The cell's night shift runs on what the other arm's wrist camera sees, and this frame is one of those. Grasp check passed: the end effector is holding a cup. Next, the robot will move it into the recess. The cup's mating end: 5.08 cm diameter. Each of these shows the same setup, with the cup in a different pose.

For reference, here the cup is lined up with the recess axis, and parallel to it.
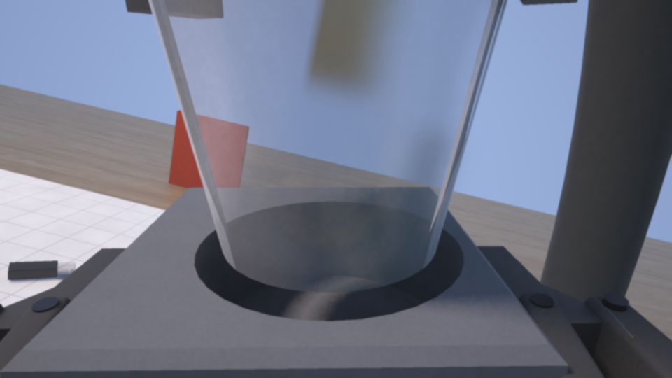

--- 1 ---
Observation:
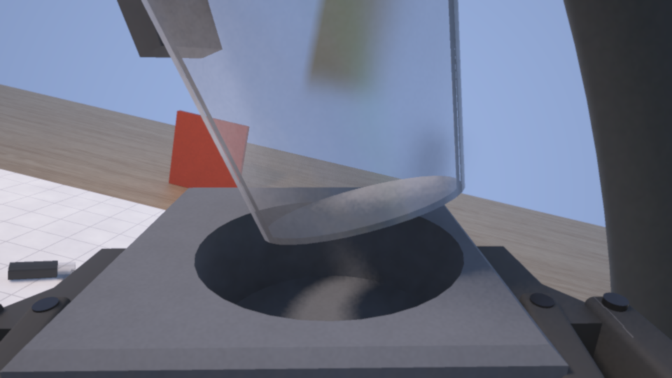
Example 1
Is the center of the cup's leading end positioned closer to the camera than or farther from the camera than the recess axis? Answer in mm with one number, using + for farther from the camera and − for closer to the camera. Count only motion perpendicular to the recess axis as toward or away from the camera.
5.1
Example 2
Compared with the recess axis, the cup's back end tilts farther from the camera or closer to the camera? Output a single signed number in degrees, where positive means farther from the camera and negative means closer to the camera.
8.8
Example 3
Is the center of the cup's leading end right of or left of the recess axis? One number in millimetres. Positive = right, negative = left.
7.9
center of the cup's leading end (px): (361,207)

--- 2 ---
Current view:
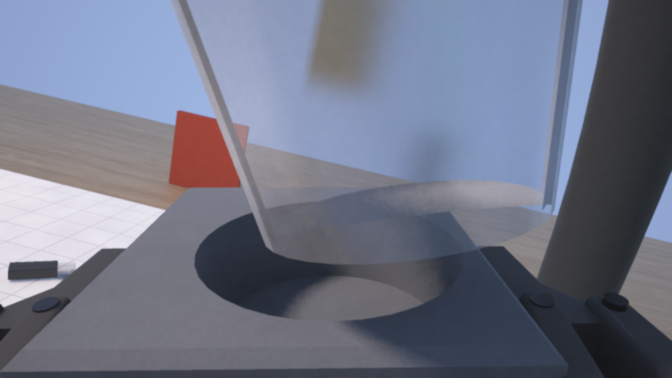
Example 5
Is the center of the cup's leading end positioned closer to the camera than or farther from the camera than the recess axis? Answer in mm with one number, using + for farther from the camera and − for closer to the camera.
-21.1
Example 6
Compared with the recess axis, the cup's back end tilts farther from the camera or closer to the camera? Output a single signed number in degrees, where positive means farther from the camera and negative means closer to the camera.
7.3
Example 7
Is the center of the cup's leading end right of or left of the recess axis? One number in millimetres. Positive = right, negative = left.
14.8
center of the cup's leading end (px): (400,213)

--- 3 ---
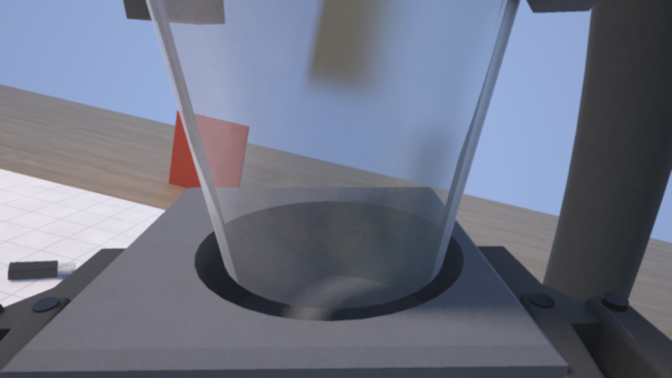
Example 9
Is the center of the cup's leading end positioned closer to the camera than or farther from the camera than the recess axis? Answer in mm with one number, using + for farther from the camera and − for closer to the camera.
-2.8
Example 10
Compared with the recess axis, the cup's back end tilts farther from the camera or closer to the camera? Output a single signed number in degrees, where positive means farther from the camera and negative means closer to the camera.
0.0
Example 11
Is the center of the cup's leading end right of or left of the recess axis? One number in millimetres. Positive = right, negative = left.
0.9
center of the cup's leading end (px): (333,248)

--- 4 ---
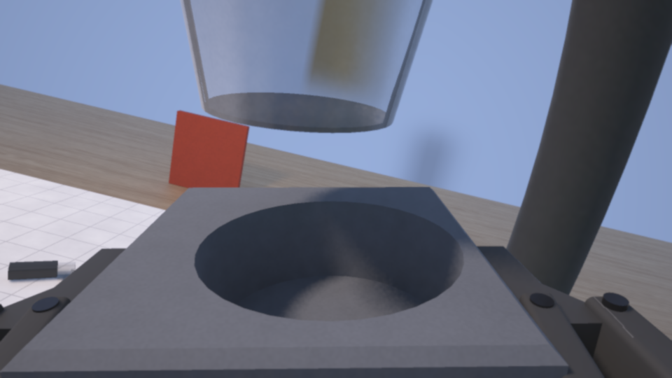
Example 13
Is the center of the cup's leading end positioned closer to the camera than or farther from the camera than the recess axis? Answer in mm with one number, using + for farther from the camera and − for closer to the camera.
21.2
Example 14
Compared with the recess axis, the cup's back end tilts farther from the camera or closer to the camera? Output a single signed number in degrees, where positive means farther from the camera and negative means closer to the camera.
-2.9
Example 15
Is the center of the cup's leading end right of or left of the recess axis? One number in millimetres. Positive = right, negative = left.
-7.2
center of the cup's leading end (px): (299,110)

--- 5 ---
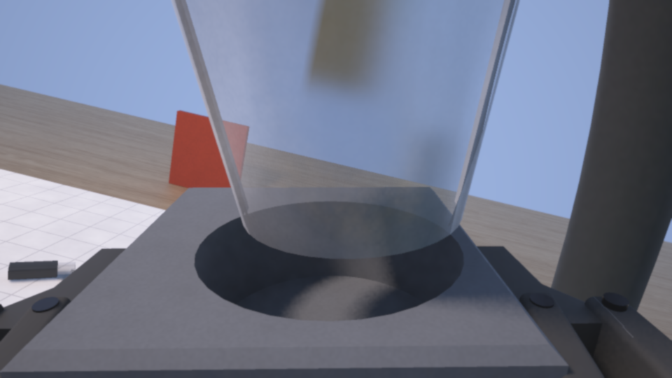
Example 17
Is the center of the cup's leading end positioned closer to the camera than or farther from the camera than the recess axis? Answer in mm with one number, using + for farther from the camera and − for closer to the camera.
-0.4
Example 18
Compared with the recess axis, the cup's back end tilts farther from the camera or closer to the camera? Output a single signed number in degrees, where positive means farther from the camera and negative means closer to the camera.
-1.1
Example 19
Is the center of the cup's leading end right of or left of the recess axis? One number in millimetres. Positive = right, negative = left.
5.1
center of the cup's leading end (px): (351,208)

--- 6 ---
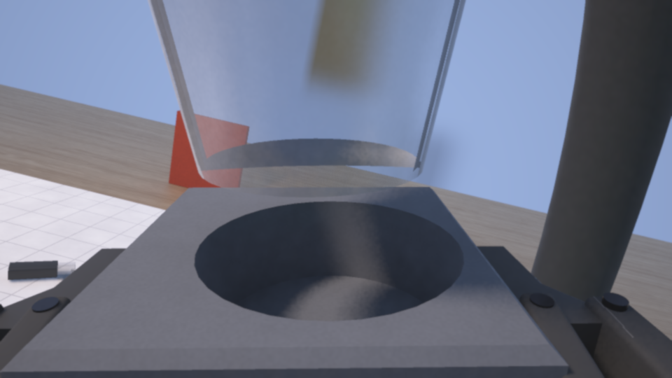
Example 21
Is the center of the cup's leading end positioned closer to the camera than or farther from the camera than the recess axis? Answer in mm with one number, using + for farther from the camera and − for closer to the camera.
0.9
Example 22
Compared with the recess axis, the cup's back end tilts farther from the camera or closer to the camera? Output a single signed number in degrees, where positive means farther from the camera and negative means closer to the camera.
0.0
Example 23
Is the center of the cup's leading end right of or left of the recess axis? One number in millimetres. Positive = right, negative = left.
-4.0
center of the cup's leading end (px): (312,162)

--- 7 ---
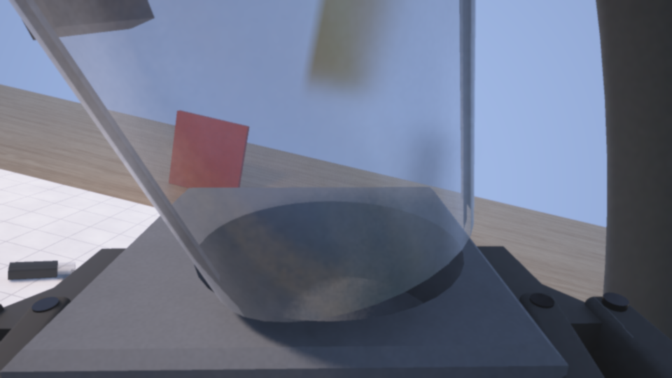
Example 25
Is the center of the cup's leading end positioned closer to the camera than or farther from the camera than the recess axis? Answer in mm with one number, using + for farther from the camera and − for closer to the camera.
-18.3
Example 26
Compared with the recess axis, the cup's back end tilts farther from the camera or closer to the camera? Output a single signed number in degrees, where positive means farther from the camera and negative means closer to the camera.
-0.9
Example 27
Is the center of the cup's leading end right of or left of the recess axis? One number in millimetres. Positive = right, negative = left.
2.5
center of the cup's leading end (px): (340,237)
